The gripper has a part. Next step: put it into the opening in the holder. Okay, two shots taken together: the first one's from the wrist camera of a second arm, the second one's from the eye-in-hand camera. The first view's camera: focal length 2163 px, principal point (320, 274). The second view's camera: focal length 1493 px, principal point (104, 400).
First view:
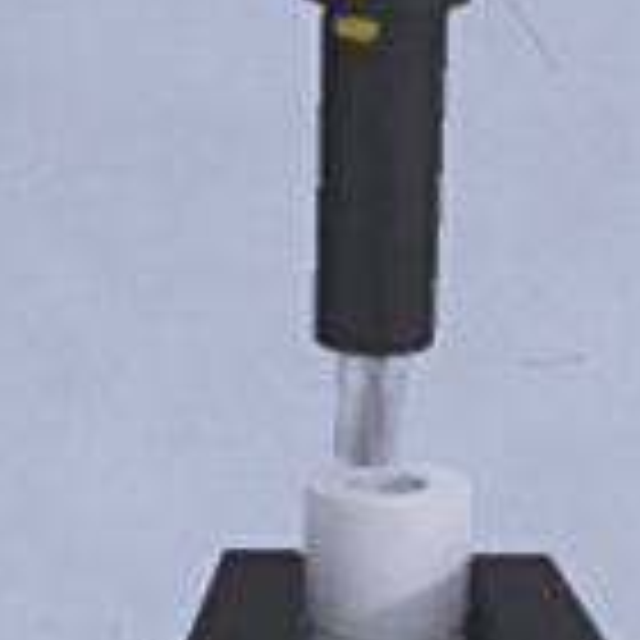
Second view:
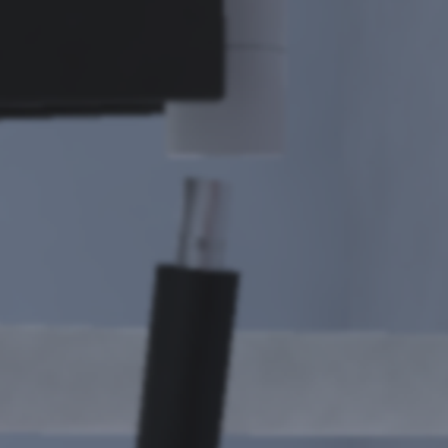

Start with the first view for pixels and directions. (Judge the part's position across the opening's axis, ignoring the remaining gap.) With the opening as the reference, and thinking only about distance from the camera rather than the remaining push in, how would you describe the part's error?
Closer to the camera than the target
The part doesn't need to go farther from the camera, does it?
Yes, it does.
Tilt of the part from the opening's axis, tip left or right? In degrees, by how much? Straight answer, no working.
1 degree left
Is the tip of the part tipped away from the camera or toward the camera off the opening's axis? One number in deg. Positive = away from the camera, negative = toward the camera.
6
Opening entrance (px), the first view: (388, 481)
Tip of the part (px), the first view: (369, 455)
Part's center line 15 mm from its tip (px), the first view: (378, 212)
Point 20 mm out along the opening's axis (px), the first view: (395, 153)
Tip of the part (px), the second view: (208, 179)
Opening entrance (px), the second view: (224, 156)
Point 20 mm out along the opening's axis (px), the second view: (222, 392)
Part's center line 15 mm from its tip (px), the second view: (187, 357)
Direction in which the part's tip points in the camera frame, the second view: [0.11, -0.99, -0.13]
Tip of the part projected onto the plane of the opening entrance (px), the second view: (208, 155)
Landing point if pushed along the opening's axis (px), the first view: (369, 487)
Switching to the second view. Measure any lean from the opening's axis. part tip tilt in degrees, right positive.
6
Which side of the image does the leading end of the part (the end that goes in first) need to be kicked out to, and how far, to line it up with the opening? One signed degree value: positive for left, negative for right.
6°
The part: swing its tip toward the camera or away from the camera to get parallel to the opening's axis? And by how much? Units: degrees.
0 degrees
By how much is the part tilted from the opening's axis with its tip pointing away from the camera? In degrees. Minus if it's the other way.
0
